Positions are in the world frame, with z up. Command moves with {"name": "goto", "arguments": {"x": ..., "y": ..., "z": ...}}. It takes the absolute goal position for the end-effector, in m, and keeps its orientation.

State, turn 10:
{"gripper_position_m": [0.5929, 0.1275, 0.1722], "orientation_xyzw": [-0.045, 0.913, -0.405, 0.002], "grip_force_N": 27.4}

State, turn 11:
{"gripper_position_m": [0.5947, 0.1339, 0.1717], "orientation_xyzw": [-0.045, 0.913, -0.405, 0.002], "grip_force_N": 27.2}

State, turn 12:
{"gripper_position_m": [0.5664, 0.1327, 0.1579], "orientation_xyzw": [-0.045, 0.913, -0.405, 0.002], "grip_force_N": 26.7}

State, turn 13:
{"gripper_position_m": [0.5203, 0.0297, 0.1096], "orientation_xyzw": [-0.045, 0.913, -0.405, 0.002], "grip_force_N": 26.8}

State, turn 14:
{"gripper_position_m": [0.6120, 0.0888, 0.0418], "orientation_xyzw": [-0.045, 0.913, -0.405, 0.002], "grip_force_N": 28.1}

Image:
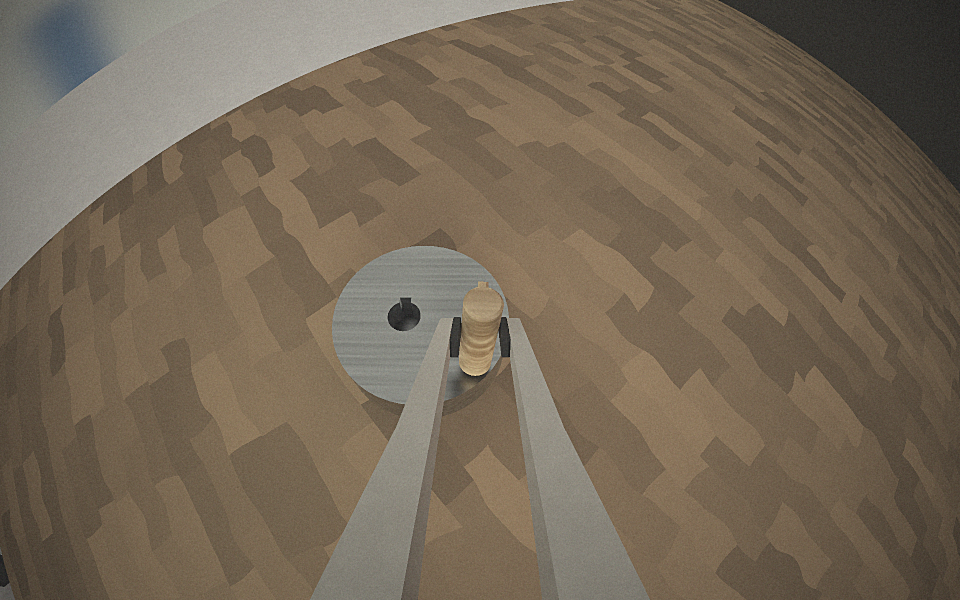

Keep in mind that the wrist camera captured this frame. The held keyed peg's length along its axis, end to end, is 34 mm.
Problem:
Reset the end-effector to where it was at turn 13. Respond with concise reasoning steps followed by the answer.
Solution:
Now at [0.6120, 0.0888, 0.0418]
Move by [-0.0917, -0.0591, 0.0678]
x: 0.6120 - 0.0917 = 0.5203
y: 0.0888 - 0.0591 = 0.0297
z: 0.0418 + 0.0678 = 0.1096
Answer: {"name": "goto", "arguments": {"x": 0.5203, "y": 0.0297, "z": 0.1096}}
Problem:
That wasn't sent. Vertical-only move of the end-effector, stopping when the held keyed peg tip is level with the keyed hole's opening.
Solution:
{"name": "goto", "arguments": {"x": 0.6120, "y": 0.0888, "z": 0.0387}}
